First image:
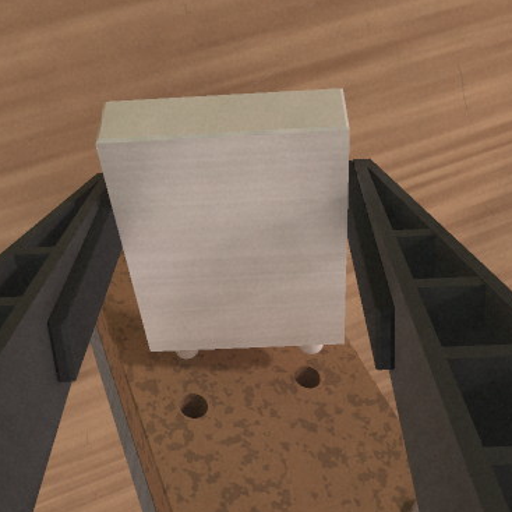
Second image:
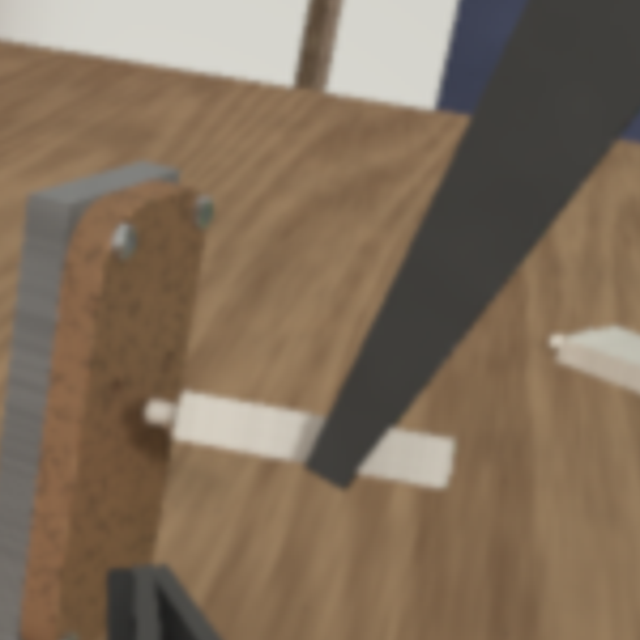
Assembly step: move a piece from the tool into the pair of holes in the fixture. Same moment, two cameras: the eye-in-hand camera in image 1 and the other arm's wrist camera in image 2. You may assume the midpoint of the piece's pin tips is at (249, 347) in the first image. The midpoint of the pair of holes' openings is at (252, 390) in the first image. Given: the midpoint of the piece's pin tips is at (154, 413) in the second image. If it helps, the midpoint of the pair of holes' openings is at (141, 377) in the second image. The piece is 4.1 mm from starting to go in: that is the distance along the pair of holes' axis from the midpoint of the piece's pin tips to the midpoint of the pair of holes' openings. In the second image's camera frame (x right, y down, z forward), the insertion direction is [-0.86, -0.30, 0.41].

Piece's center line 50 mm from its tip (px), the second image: (428, 463)
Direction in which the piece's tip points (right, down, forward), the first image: [0.08, 0.76, 0.65]
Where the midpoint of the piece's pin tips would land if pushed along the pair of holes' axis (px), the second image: (134, 407)
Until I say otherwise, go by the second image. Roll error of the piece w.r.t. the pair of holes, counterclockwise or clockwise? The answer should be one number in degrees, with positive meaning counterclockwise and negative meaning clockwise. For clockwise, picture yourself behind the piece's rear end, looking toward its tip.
-23
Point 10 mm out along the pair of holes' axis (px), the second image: (190, 392)
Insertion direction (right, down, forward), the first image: [-0.16, 0.82, 0.55]
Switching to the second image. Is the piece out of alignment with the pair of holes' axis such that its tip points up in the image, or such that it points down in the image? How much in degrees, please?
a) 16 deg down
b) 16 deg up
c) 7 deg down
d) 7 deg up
c
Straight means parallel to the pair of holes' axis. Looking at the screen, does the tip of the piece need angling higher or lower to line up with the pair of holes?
Higher
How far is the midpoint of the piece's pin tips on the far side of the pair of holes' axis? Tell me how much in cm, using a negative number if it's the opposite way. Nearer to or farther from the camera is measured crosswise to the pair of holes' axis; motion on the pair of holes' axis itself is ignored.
0.11
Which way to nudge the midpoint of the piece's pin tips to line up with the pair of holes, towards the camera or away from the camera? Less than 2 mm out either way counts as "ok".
ok
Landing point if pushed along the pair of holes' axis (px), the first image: (245, 363)
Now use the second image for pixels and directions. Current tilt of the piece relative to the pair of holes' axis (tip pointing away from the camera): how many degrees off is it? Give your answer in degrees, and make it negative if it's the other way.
-14
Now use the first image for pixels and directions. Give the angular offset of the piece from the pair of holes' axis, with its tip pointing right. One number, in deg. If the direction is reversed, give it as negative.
12
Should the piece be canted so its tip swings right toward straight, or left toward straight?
Left
